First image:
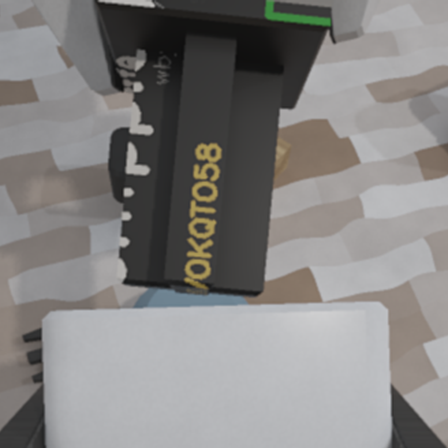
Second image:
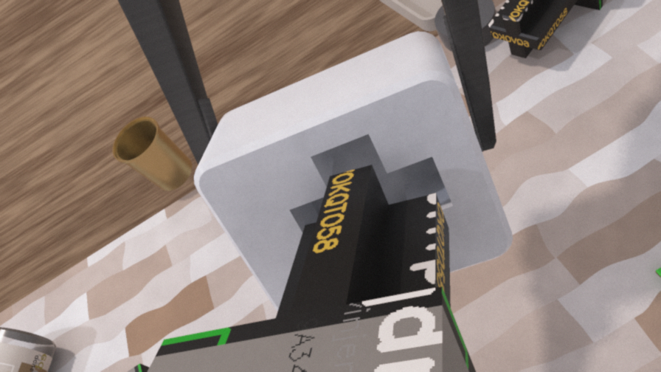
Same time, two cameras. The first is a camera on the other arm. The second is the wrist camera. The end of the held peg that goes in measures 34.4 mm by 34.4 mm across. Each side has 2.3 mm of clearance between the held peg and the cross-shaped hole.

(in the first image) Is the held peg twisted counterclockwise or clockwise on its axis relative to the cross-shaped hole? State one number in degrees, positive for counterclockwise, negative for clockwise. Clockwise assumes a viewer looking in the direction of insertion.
-3
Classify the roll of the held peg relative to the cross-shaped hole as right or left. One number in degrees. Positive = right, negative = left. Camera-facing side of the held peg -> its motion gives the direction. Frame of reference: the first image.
-3
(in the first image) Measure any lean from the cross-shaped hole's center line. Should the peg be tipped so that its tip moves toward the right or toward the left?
Its tip should move toward the right.
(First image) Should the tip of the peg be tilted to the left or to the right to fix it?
The tip should be tilted to the right.
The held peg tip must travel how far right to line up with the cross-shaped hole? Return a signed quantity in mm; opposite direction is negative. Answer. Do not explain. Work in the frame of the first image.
+0.6
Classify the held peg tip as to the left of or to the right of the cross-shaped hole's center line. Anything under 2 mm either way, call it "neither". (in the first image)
neither
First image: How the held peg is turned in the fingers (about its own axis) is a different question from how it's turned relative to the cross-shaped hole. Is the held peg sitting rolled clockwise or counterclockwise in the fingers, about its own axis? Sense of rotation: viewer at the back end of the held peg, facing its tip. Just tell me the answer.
counterclockwise
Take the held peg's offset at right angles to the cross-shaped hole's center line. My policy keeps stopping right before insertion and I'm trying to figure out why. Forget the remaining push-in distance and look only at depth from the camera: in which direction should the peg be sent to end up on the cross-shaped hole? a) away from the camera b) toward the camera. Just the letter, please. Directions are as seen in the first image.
b
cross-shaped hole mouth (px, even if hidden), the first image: (193, 310)
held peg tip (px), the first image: (190, 291)
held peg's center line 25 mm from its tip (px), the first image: (199, 188)
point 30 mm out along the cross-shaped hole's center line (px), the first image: (189, 184)
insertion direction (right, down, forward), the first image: [0.03, 1.00, 0.01]
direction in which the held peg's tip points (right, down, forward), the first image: [-0.09, 1.00, 0.00]
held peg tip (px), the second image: (375, 223)
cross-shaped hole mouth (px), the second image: (370, 207)
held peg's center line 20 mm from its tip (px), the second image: (367, 276)
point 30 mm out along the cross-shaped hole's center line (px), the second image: (372, 283)
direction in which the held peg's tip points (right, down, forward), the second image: [0.15, -0.54, 0.83]
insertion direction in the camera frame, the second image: [0.04, -0.51, 0.86]
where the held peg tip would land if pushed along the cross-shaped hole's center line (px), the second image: (375, 213)
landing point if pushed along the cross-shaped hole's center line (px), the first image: (191, 310)
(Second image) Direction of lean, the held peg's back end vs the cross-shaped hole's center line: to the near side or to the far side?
far side
